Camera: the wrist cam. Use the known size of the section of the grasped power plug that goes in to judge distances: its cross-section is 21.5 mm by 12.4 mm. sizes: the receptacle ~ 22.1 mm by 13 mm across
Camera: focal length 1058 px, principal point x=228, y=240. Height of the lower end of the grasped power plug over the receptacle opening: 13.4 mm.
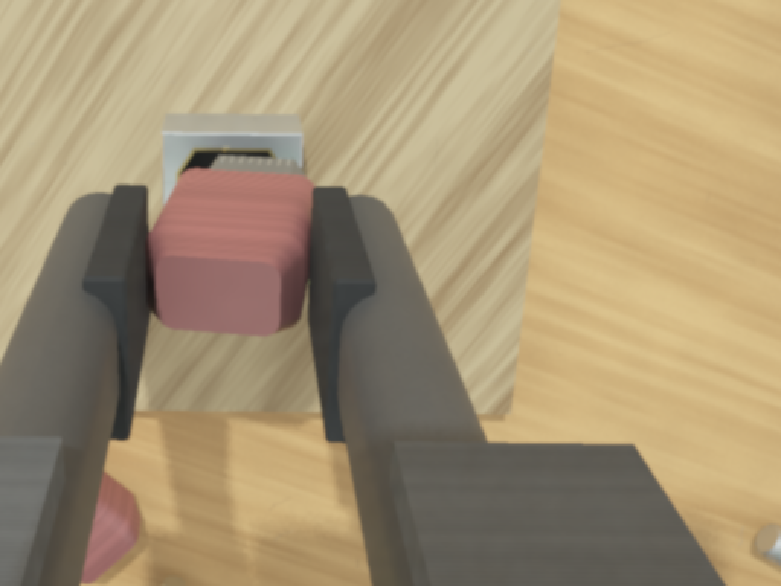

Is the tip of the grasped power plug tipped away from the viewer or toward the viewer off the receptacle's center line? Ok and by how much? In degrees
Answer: Toward, 3°
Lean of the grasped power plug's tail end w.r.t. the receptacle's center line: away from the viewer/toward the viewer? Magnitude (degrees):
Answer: Away, 3°
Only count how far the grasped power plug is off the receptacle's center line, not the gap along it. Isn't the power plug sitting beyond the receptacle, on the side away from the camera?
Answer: No
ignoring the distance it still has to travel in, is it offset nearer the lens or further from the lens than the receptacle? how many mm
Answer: nearer the lens, 2.9 mm
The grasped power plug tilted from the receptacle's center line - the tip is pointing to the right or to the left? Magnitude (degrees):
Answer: Right, 9°
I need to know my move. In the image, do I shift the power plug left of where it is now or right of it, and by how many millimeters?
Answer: Left of it, 5.1 mm
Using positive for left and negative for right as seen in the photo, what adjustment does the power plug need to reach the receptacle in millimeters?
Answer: +5.1 mm
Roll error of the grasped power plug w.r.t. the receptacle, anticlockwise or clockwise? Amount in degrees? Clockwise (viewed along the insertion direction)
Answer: 0°
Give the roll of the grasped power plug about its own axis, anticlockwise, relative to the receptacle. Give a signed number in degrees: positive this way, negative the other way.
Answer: 0
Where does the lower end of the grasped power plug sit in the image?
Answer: x=256, y=186
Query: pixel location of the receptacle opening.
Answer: x=231, y=180
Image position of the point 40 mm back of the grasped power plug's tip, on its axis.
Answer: x=224, y=275
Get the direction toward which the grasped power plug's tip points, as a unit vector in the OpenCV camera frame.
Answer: [0.15, -0.42, 0.90]
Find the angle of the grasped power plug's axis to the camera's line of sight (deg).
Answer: 23°
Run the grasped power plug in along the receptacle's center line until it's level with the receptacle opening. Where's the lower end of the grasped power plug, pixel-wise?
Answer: x=255, y=166
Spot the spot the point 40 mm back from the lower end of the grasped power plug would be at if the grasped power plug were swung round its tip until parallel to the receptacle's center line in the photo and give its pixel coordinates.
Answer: x=261, y=262
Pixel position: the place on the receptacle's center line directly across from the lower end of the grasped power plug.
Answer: x=231, y=200
